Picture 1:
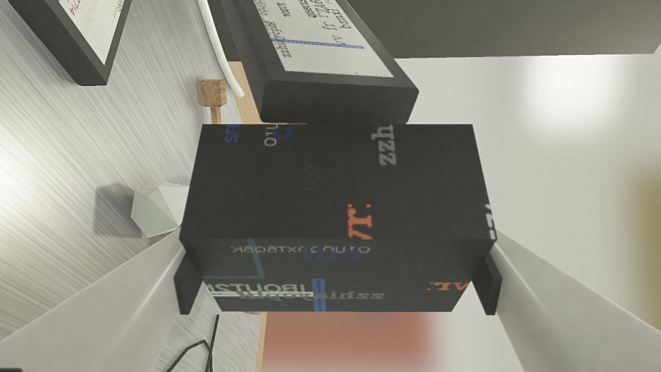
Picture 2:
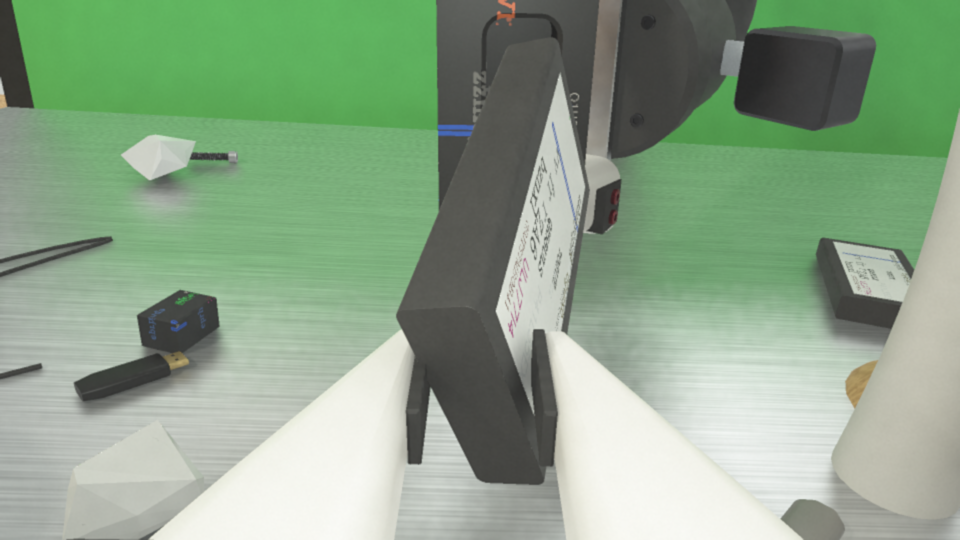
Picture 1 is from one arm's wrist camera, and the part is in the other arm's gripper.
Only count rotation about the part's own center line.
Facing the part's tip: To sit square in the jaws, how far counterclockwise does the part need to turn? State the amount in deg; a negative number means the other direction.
17
